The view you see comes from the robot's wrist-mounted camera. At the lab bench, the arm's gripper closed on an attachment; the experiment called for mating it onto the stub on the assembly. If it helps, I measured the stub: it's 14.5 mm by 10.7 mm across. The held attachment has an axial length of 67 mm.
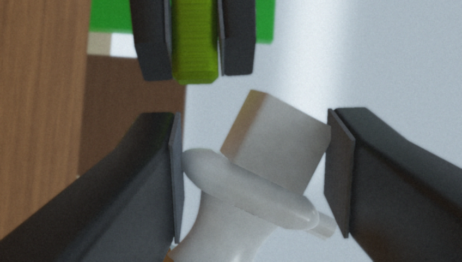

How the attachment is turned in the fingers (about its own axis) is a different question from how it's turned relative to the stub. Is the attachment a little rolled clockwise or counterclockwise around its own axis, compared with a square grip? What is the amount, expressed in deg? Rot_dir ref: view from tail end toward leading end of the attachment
clockwise, 12°
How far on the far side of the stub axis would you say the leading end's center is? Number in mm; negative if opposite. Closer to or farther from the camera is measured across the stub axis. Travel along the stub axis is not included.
-30.4
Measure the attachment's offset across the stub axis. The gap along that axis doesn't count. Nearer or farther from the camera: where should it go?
farther
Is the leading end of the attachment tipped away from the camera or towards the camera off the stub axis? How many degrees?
towards, 10°
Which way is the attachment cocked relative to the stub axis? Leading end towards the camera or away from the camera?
towards
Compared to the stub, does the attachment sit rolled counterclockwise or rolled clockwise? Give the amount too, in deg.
clockwise, 15°
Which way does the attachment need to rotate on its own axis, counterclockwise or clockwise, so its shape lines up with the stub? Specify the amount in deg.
counterclockwise, 15°
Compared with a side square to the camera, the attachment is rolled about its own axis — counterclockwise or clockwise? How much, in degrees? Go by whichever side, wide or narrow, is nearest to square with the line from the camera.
clockwise, 20°
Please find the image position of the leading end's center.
[292, 108]
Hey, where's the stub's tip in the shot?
[195, 81]
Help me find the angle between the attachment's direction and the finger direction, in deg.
75°
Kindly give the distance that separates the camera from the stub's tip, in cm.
16.0 cm
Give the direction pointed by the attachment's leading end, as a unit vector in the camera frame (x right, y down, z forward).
[0.45, -0.89, -0.03]
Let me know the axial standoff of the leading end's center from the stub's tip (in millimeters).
15.1 mm
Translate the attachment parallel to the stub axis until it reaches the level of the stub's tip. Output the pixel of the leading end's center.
[289, 49]
